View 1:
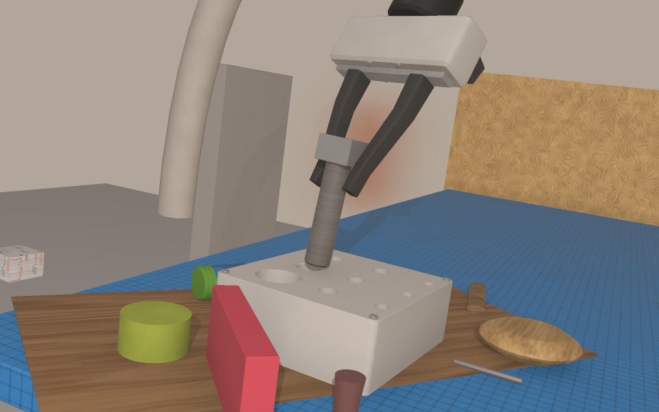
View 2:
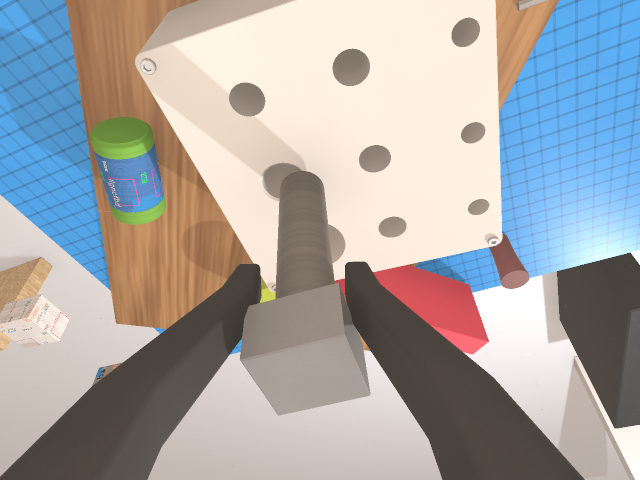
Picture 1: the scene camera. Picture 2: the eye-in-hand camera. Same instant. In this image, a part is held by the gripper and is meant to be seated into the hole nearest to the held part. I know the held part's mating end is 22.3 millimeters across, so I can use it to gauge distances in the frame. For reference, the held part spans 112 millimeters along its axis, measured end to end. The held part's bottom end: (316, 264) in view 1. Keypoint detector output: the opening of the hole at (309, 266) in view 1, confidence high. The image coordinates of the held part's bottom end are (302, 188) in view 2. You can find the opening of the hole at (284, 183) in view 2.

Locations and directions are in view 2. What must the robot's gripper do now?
Swing the part's back end 6° further from the camera, pivoting on its tip. Shift the part 9.1 mm to the left. Then push it straight in.
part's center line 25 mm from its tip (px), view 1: (322, 236)
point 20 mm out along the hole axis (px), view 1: (311, 244)
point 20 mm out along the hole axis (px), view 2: (282, 207)
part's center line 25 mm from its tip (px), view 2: (303, 217)
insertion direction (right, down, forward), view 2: [-0.02, -0.69, 0.73]
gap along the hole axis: 4.7 mm
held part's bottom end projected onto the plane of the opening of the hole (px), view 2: (302, 183)
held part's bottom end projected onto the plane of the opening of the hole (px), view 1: (315, 269)
